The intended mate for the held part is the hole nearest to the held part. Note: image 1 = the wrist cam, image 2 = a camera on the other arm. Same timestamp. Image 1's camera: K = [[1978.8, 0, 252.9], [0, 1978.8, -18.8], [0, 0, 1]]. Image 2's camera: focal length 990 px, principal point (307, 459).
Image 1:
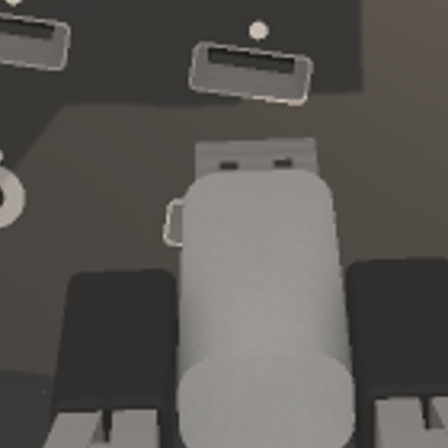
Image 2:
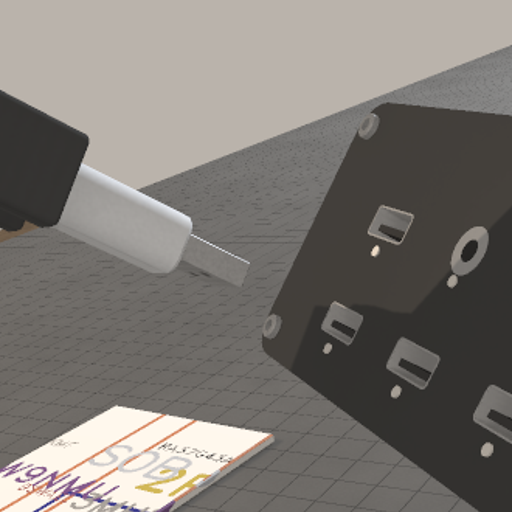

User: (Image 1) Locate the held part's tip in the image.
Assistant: (255, 159)
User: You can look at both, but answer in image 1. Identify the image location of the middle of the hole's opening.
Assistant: (250, 73)
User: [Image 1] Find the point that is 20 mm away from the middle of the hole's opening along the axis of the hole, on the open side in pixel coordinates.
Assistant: (253, 151)
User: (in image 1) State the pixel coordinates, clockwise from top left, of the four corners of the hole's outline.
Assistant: (198, 44), (310, 60), (302, 102), (191, 86)
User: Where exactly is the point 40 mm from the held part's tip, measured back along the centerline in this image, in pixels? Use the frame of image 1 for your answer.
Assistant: (264, 375)
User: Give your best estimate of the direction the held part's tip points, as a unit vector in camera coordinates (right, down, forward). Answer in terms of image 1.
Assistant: [-0.02, -0.36, 0.93]
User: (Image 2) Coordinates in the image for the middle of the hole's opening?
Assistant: (341, 322)
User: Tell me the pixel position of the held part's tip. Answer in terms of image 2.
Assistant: (232, 275)
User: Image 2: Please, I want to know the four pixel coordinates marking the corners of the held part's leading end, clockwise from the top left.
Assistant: (223, 263), (251, 263), (242, 288), (214, 286)
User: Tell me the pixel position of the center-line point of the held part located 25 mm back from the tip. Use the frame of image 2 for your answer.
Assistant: (101, 212)
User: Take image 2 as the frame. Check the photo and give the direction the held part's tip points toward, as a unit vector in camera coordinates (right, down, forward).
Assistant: [0.81, 0.31, 0.50]
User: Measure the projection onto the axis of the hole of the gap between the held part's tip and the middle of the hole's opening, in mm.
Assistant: 23.5 mm
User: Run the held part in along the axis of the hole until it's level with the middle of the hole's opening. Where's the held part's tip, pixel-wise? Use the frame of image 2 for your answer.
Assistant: (339, 326)
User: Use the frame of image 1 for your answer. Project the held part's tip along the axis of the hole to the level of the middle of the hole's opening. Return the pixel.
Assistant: (251, 66)
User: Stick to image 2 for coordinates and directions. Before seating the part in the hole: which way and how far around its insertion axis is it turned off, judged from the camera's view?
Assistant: counterclockwise 11°
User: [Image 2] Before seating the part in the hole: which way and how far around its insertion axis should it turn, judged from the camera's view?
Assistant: clockwise 11°
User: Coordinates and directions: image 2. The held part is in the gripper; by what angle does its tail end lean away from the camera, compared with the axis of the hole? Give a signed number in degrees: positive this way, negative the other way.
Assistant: 0
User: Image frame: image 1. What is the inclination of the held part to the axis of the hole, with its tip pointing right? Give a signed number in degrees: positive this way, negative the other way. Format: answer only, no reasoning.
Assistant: 0
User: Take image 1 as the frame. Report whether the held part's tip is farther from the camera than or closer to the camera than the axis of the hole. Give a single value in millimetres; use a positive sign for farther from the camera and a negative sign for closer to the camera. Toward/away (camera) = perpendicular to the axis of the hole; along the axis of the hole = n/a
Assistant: -0.8
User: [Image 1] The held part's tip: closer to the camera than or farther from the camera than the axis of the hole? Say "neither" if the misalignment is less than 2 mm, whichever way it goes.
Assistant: neither
